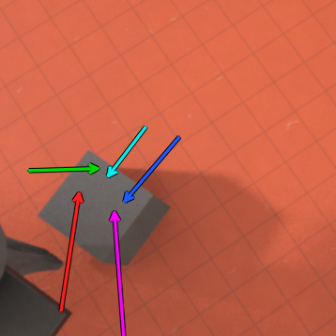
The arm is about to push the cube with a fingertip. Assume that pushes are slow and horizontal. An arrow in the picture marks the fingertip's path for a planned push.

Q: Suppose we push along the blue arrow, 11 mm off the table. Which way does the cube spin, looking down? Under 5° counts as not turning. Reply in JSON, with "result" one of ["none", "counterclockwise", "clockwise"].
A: {"result": "none"}
